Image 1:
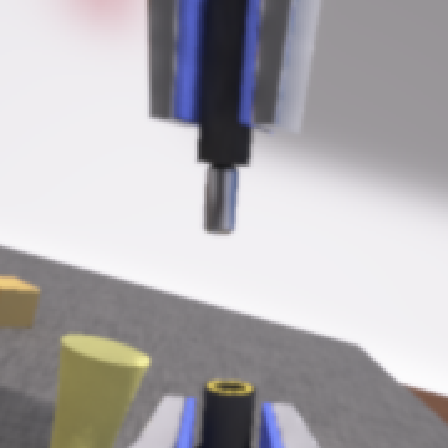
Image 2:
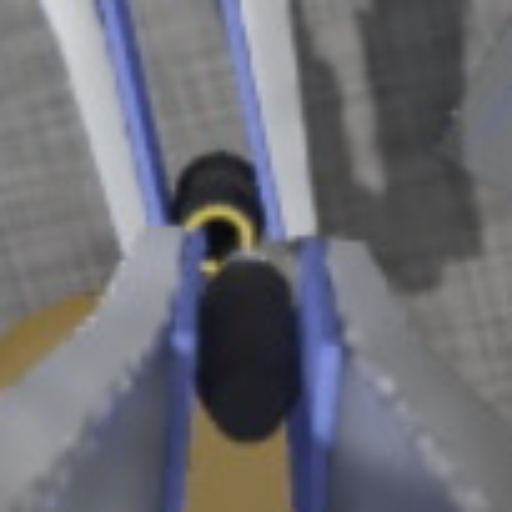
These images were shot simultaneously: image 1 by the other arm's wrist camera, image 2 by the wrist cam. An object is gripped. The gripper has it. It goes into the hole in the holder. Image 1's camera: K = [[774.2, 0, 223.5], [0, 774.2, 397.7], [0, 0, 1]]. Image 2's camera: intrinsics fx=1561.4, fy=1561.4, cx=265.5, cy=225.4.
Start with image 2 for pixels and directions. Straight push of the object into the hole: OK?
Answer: No. Shift the object 3.3 mm to the left and 2.8 mm toward the bottom of the picture. Then push it straight in.
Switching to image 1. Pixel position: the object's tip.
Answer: (218, 234)
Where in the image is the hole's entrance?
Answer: (230, 387)
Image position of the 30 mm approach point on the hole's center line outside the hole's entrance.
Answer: (242, 213)
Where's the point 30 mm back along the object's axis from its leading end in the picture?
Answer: (231, 36)
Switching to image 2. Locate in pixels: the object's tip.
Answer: (247, 273)
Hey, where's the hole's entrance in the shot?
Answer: (217, 240)
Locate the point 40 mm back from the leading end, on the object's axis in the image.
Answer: (248, 406)
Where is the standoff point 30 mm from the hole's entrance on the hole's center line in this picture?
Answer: (214, 309)
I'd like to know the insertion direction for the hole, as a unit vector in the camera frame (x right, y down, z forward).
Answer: [-0.02, -0.22, 0.98]
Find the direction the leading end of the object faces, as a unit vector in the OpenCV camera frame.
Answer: [-0.01, -0.22, 0.97]
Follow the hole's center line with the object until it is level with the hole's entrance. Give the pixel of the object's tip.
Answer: (245, 216)
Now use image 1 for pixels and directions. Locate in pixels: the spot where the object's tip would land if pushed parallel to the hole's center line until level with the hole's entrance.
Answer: (208, 388)
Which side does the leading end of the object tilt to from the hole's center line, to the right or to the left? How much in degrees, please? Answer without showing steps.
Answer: 0 deg
